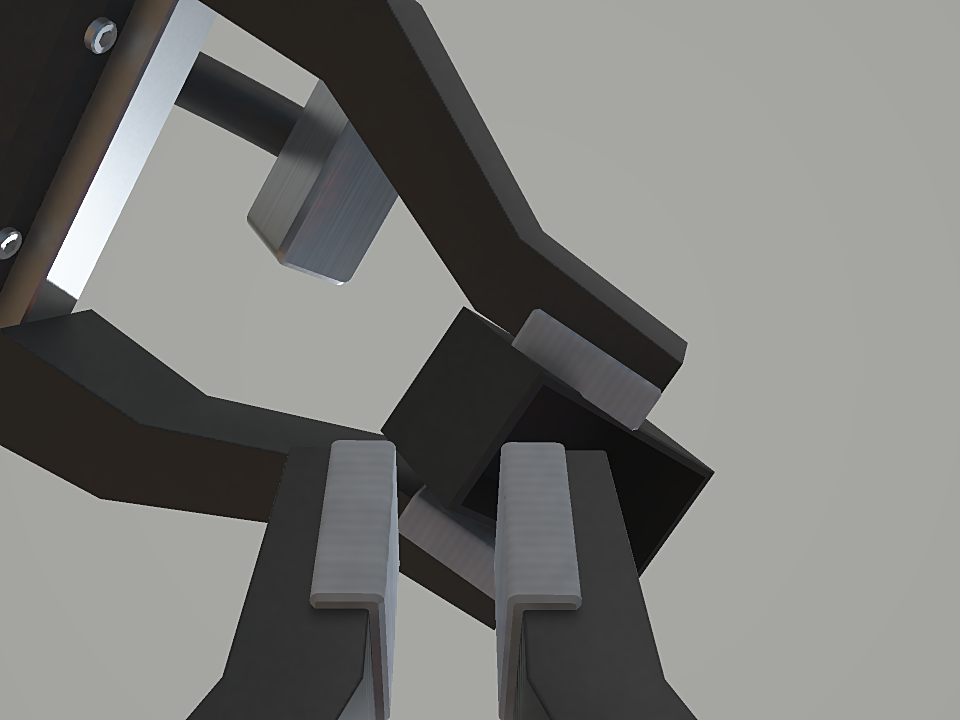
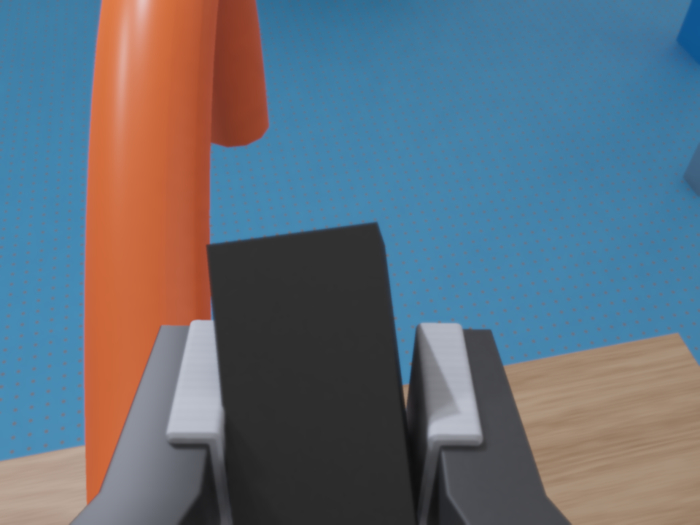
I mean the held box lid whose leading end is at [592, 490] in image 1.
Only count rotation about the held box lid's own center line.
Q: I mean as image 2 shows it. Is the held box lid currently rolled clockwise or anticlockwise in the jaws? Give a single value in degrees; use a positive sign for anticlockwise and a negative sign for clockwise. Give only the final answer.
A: 7.5
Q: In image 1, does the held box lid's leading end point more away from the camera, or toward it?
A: Toward
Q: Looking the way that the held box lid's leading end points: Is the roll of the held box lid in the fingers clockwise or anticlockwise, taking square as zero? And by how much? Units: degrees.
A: 7.5 deg anticlockwise
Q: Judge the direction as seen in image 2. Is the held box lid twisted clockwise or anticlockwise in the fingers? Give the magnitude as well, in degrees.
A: 7.5 deg anticlockwise
